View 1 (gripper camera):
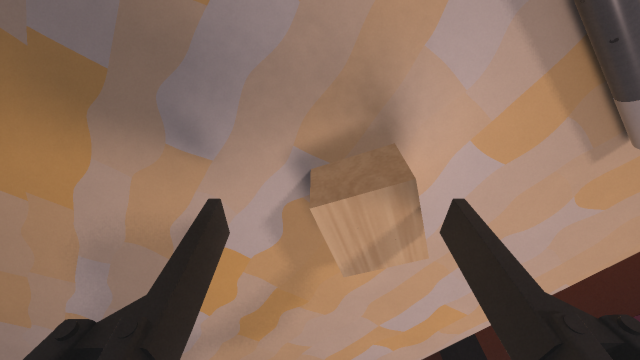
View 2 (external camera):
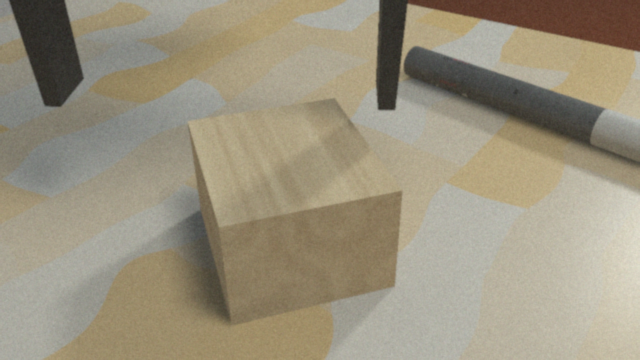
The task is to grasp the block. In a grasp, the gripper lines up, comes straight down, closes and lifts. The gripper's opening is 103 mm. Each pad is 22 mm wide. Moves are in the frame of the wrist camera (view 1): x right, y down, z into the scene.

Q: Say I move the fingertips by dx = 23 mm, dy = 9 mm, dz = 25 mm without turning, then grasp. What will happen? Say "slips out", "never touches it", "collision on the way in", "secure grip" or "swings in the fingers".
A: secure grip
